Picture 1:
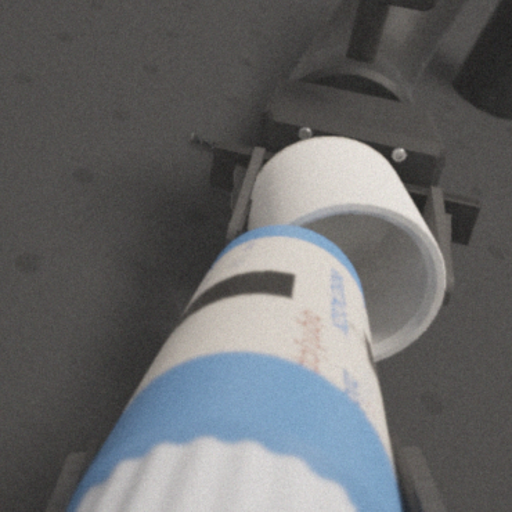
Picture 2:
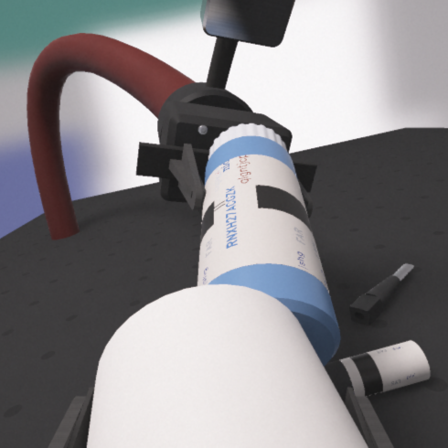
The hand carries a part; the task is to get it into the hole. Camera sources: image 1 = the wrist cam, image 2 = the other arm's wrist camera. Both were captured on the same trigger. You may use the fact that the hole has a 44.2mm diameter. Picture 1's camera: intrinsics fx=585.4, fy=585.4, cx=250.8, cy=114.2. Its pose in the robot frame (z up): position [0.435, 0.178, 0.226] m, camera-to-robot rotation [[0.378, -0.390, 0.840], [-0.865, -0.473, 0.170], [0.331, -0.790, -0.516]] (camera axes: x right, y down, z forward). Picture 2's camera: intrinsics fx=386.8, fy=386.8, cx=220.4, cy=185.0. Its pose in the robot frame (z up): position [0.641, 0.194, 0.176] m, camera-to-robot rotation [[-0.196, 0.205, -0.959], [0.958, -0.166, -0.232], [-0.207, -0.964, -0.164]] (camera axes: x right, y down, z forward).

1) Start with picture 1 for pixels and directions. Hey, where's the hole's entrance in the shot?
(347, 289)

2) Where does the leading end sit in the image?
(283, 300)

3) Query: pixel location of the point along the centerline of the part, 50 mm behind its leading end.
(263, 408)

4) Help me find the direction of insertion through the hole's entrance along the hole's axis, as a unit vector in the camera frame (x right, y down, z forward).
[-0.02, -0.34, 0.94]

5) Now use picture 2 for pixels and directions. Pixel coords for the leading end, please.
(267, 351)

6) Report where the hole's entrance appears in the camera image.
(206, 373)

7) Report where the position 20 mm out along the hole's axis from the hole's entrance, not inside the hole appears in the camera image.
(196, 319)

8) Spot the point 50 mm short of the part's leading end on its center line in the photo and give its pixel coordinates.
(254, 229)

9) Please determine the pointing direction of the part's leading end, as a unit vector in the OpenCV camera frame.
[-0.01, 0.58, -0.82]

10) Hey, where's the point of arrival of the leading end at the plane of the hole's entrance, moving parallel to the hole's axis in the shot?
(273, 368)

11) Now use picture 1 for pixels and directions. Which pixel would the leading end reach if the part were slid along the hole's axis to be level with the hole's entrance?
(282, 286)

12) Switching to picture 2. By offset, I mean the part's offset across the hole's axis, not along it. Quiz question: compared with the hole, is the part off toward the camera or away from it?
Away from it

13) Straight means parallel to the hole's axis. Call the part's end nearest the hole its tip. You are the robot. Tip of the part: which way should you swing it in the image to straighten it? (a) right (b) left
a

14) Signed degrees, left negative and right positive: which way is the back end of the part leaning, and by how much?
+14°

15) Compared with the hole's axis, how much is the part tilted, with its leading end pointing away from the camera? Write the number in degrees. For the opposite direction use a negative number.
12

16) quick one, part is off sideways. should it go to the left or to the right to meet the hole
to the left

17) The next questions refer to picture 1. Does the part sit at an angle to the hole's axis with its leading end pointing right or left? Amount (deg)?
right, 5°

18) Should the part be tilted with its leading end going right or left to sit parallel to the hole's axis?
left

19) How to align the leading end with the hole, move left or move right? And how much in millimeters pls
right, 17.2 mm

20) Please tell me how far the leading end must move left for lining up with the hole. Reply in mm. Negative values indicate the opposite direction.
-17.2
